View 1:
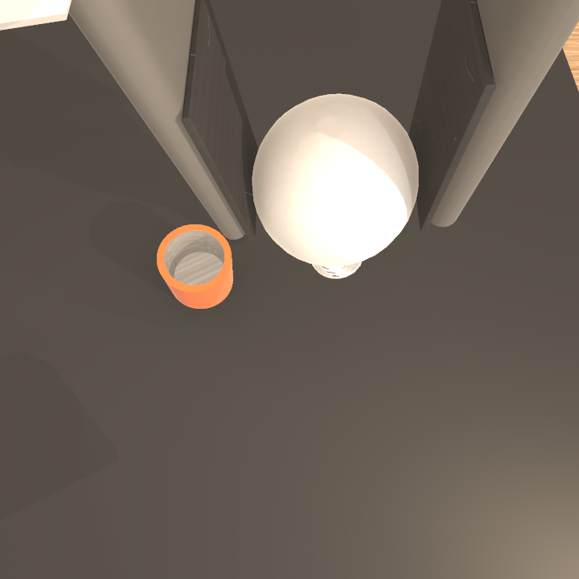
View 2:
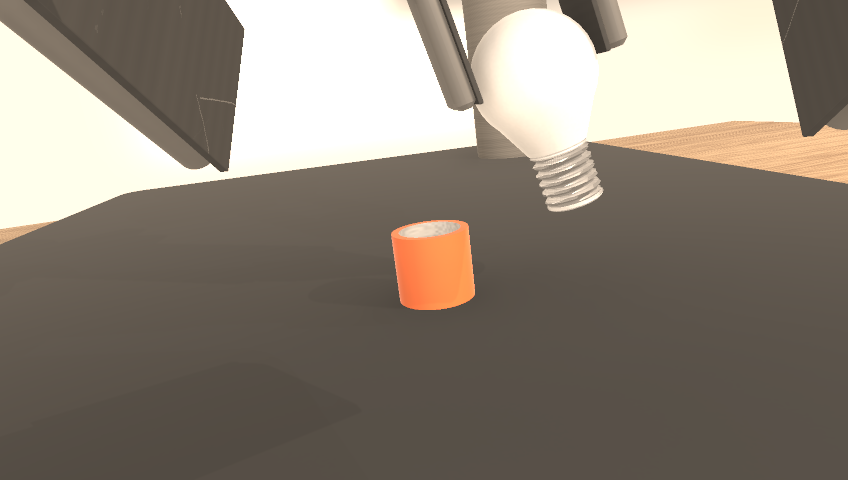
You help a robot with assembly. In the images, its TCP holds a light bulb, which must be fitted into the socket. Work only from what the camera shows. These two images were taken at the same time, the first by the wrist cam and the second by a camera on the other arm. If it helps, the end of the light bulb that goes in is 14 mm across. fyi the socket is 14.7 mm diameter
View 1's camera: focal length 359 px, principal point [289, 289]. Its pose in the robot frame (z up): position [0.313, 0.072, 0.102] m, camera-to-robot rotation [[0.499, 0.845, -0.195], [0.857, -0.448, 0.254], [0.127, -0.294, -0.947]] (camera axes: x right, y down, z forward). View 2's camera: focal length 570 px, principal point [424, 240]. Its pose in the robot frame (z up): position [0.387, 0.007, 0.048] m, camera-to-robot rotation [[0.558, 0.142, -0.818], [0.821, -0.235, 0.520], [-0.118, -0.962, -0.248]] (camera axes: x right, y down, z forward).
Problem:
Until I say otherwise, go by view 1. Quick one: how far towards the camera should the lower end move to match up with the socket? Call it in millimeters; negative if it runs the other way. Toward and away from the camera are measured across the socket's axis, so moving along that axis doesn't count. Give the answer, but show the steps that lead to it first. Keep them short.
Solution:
View 1: lower end at [336, 254], socket at [194, 257]
View 2: lower end at [575, 200], socket at [429, 229]
Let g be the gap along the axis, d the offset away from view 1's camera, and s the offset to the right in view 1
s ≈ 35.1 mm
In view 1 it looks -9.3 mm out along the axis: 0.39 g + 0.81 d - 0.44 s = -9.3
In view 2 it looks 2.6 mm out along the axis: 0.97 g + 0.23 d - 0.02 s = 2.6
Solving: g = 1.8 mm, d = 6.7 mm
So: 6.7

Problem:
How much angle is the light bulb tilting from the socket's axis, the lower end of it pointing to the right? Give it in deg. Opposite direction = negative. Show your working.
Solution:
Lower end at [336, 254]
30 mm back along its center line: [333, 189]
If it were straight, that would be at [377, 190]
The difference has a component of 43.2 px to the left
At about 5.5 px/mm, that's 43.2 / 5.5 = 7.9 mm
Its top leans asin(7.9 / 30) = 15° that way, so its lower end points to the right
So: 15
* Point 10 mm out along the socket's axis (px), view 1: [189, 240]
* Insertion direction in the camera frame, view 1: [-0.13, 0.29, 0.95]
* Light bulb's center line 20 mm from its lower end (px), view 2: [548, 122]
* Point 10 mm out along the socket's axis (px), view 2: [424, 187]
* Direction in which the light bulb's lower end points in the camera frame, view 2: [0.38, 0.90, 0.24]
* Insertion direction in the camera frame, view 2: [0.12, 0.96, 0.25]
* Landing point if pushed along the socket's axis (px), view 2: [575, 208]
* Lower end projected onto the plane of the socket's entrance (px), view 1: [334, 257]

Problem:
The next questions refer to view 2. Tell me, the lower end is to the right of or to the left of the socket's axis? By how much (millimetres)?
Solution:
34.8 mm right

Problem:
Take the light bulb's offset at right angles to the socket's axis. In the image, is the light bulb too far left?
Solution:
No
